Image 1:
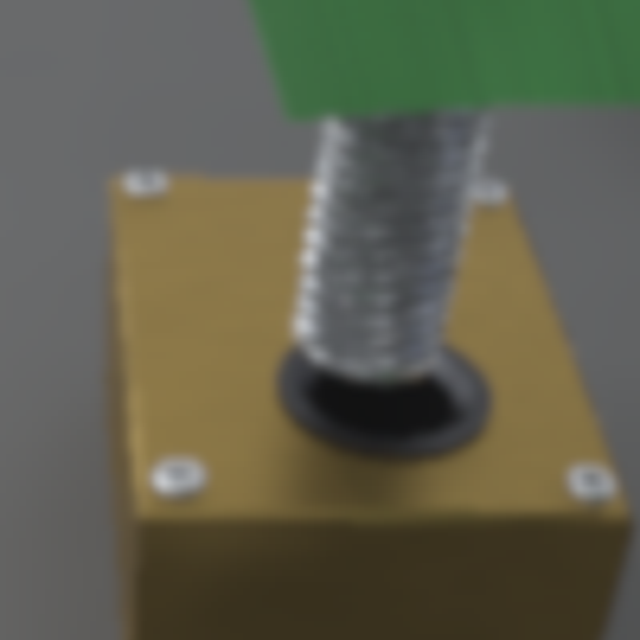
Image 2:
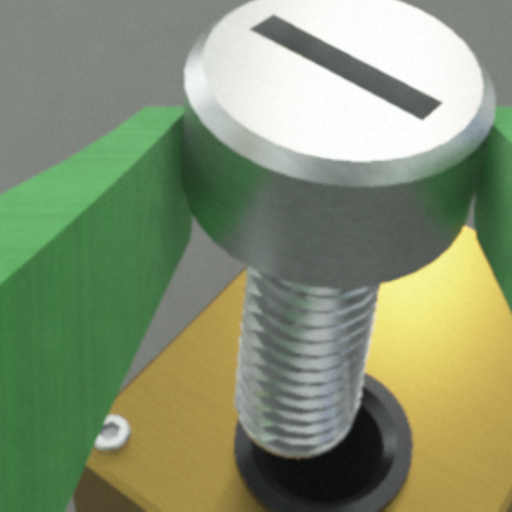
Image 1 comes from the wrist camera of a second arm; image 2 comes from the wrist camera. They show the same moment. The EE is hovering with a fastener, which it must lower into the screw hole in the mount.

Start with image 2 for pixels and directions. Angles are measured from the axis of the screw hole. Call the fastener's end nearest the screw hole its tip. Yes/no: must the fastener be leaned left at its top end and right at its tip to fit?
yes
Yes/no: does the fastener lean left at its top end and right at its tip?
no
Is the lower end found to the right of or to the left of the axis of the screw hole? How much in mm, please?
5.0 mm left
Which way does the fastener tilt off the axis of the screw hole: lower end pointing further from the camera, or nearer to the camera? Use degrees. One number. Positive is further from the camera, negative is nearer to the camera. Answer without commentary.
0
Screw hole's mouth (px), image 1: [385, 385]
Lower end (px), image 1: [367, 342]
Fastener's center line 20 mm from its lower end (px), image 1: [390, 212]
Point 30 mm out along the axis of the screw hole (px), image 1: [412, 199]
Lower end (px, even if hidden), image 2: [295, 404]
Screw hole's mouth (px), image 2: [323, 437]
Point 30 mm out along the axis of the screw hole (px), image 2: [333, 321]
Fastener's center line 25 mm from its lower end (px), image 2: [310, 302]
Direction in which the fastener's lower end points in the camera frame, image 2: [-0.11, 0.81, 0.57]
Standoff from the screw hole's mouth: 9.4 mm
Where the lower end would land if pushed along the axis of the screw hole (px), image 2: [294, 438]
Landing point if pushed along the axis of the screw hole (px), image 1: [359, 398]
